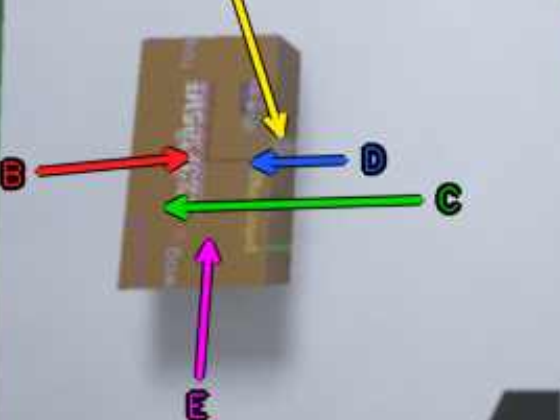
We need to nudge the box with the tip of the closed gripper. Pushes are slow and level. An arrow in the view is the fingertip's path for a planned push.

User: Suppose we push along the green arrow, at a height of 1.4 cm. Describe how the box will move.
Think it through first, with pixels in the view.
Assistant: The push goes from [419, 200] to [168, 207].
In the view, it goes mostly left.
The center of mass is at [216, 161]. Projected to the push's height, it's at [212, 160].
The push's line passes below the center of mass.
Pushing left, below the center of mass, turns it clockwise.
Answer: It slides, and turns clockwise by about 45° (seen from above).
